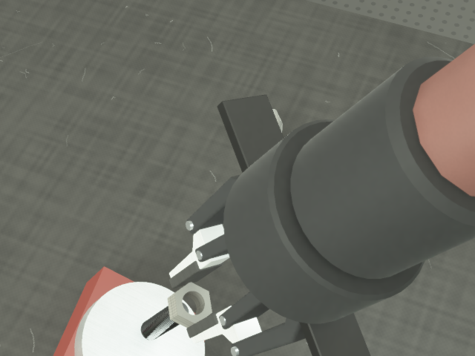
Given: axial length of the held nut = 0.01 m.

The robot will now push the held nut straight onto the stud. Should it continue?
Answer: Yes. It's lined up and straight, so guide it straight on.
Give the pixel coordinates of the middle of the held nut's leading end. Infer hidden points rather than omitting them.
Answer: (185, 307)
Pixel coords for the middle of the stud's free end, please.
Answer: (179, 311)
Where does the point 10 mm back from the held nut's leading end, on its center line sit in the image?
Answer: (193, 303)
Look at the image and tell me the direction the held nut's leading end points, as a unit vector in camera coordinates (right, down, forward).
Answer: [-0.45, 0.37, 0.81]
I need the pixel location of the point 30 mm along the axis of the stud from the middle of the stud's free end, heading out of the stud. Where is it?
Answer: (202, 296)
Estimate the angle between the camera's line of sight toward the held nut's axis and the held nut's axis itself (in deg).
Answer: 28
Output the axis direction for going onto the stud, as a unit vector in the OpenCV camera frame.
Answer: [-0.45, 0.38, 0.81]
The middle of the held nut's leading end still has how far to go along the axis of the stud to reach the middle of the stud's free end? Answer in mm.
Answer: 9 mm
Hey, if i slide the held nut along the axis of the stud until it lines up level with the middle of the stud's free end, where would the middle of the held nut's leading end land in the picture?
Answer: (179, 311)
